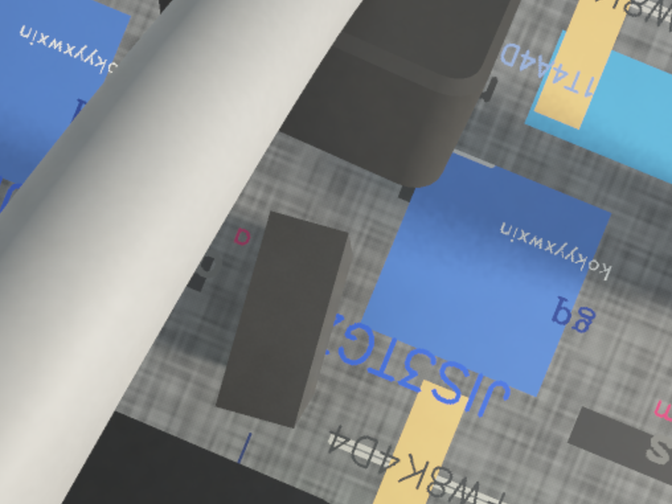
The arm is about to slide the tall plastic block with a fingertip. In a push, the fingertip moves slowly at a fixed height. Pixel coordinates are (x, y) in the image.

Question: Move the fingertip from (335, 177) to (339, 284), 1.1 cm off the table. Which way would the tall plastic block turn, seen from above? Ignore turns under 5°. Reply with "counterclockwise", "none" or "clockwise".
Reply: clockwise
